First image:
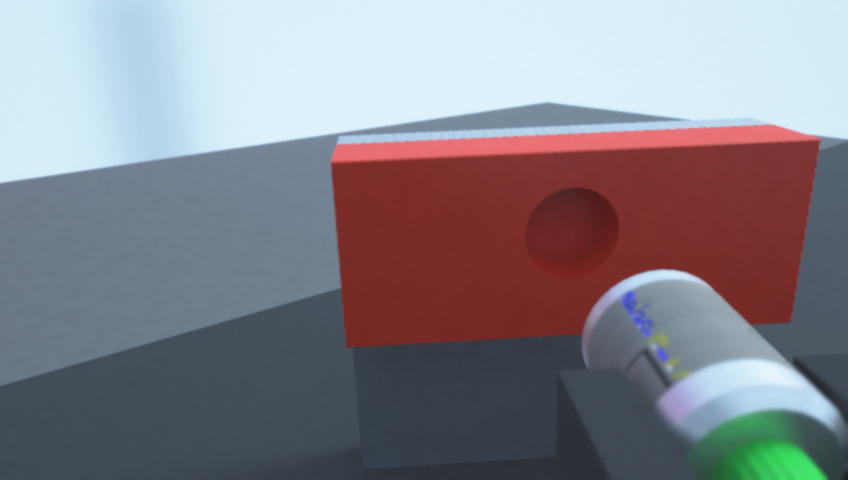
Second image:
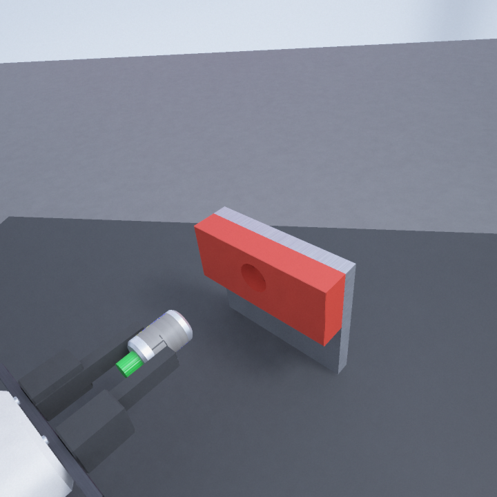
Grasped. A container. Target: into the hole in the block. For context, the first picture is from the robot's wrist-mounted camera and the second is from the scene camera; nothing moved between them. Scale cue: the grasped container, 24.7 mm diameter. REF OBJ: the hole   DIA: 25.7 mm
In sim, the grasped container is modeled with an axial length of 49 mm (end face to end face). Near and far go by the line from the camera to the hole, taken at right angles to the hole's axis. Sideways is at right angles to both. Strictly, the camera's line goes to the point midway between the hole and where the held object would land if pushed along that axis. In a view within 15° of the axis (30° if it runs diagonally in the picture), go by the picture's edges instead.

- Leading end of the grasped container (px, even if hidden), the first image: [649, 330]
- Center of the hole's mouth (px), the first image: [572, 233]
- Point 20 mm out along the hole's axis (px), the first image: [594, 260]
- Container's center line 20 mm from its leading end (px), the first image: [699, 399]
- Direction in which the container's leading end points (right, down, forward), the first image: [-0.04, -0.36, 0.93]
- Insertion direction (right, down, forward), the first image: [-0.05, -0.33, 0.94]
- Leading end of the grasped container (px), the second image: [182, 322]
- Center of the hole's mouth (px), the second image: [253, 278]
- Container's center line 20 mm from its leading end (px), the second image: [158, 341]
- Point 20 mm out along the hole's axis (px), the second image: [235, 292]
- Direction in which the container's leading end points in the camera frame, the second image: [0.68, -0.53, 0.51]
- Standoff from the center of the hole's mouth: 66 mm
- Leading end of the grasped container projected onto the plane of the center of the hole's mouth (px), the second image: [248, 271]
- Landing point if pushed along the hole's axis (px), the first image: [556, 217]

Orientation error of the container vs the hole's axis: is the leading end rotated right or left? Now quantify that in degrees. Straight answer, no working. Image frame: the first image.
1 deg right

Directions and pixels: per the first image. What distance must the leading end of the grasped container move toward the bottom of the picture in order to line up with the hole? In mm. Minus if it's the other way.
5

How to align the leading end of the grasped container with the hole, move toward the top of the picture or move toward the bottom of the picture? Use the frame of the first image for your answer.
Down

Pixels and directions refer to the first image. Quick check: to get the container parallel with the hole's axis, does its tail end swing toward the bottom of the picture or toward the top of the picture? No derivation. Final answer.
Up

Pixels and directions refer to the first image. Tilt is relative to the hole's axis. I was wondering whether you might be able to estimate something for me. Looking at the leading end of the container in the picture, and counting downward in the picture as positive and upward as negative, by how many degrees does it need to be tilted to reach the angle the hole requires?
+2°

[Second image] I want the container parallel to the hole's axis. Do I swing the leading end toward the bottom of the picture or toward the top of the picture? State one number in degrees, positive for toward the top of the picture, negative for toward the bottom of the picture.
-1

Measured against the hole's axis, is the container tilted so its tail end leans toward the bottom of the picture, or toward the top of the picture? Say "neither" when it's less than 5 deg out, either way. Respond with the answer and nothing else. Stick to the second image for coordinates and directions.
neither
